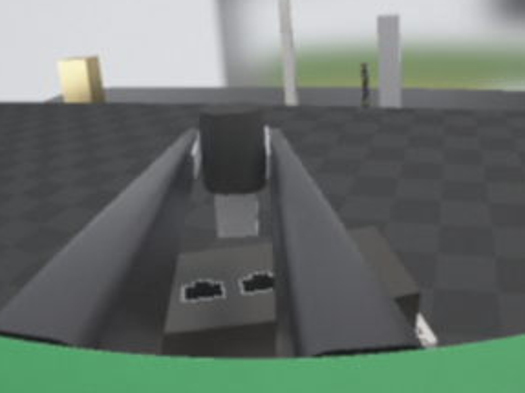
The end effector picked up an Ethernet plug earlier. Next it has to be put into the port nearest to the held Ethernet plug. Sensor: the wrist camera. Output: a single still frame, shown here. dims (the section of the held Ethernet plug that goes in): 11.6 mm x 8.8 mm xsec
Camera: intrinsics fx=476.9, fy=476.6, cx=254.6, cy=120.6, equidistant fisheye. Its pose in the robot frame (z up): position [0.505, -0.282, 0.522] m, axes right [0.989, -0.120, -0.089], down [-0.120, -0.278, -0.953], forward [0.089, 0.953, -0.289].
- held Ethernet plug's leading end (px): (238, 232)
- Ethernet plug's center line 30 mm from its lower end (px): (232, 135)
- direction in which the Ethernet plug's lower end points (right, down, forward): [0.04, 0.97, 0.25]
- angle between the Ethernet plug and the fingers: 94.0°
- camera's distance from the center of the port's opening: 15.1 cm
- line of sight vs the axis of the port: 53.6°
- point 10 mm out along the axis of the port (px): (259, 257)
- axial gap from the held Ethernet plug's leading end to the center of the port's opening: 0.0184 m
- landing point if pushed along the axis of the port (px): (244, 281)
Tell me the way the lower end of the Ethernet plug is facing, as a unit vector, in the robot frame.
[-0.05, -0.03, -1.00]
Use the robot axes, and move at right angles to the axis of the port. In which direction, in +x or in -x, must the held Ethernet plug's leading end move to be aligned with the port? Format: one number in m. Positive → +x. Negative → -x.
0.0052
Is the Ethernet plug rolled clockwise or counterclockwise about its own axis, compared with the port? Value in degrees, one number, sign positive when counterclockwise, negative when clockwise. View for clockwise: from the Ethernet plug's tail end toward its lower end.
-7.1
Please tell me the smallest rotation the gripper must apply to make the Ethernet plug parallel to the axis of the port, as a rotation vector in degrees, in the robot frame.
[2, -3, 0]
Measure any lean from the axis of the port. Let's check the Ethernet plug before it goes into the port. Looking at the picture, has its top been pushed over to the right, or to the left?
Right
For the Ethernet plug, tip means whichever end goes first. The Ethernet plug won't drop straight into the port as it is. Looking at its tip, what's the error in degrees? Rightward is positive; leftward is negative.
-2.8°
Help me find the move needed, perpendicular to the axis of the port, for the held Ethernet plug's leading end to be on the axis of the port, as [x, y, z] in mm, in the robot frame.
[5.2, -2.8, 0.0]
